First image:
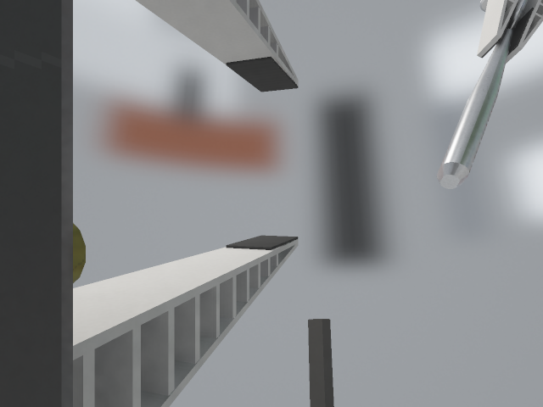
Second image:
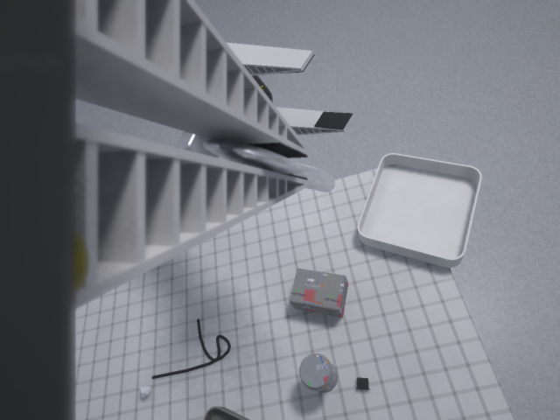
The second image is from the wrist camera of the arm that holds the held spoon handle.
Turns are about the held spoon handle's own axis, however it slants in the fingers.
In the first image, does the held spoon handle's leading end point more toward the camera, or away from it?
Toward
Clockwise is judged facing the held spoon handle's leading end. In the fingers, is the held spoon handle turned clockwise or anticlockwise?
Anticlockwise
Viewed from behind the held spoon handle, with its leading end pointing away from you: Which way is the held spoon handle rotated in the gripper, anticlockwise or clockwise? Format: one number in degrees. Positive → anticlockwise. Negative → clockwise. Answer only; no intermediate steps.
-15
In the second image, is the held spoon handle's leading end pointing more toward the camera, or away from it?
Away
